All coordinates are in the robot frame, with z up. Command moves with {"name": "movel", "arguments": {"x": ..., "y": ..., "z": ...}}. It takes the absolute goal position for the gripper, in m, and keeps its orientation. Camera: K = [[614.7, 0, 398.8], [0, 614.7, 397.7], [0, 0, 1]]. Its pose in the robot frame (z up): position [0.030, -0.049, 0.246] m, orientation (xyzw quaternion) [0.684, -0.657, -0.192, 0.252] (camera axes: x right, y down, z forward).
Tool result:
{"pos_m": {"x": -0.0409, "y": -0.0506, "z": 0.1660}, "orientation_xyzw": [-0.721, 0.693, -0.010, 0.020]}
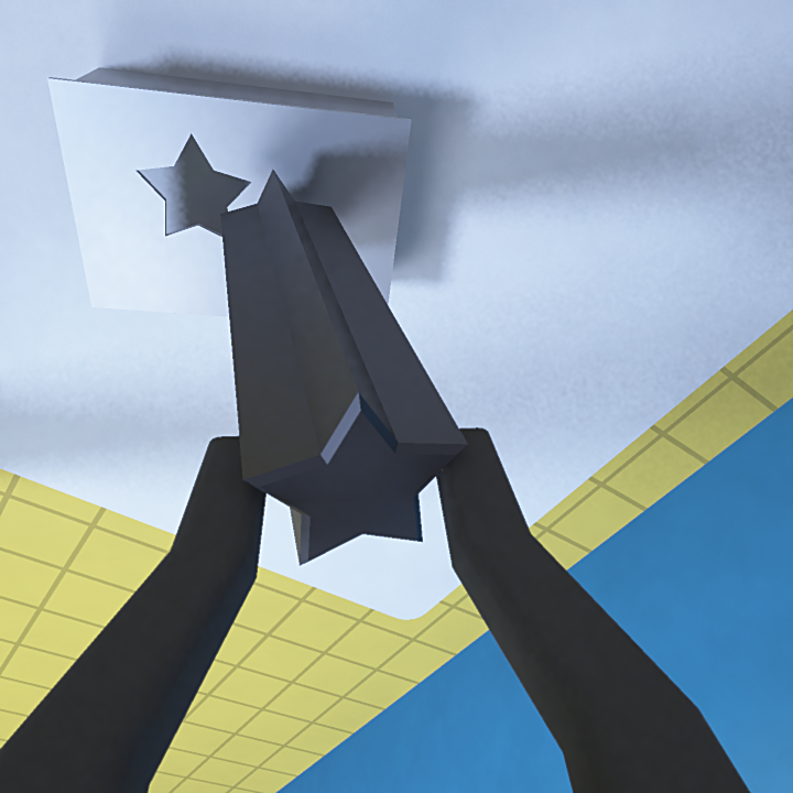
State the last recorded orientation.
[-0.721, 0.693, -0.010, 0.020]
